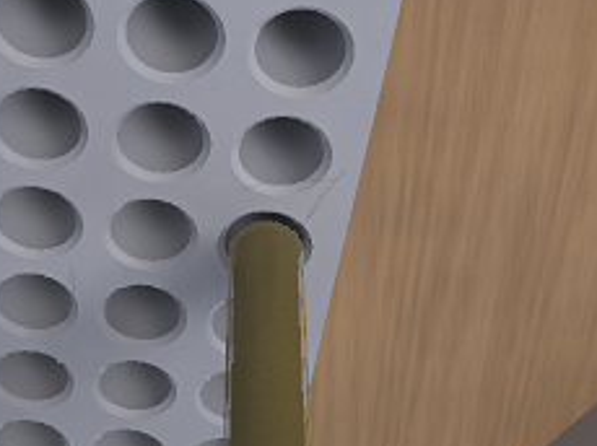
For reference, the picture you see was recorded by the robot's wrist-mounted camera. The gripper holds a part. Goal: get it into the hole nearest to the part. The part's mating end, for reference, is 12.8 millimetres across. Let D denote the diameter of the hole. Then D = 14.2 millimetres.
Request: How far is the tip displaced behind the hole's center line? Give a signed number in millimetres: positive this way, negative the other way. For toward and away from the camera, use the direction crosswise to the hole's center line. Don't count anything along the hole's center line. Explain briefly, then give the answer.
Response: Tip at (266, 246), hole at (264, 247)
Gap along the axis ≈ 0.2 mm
Pushed straight in, it lands at (266, 245)
Its miss has a component of 2.0 px toward the viewer
Scale that way ≈ 4.33 px/mm
Offset = 2.0 / 4.33 = 0.5 mm
Answer: -0.5
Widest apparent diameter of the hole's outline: 81 px
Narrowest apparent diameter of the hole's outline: 61 px
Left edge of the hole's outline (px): (224, 247)
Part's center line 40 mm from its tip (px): (267, 427)
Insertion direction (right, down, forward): [0.01, -0.59, 0.80]
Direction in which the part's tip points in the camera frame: [0.01, -0.59, 0.80]
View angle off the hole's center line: 41°
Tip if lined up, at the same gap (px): (264, 248)
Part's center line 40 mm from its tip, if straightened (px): (267, 427)
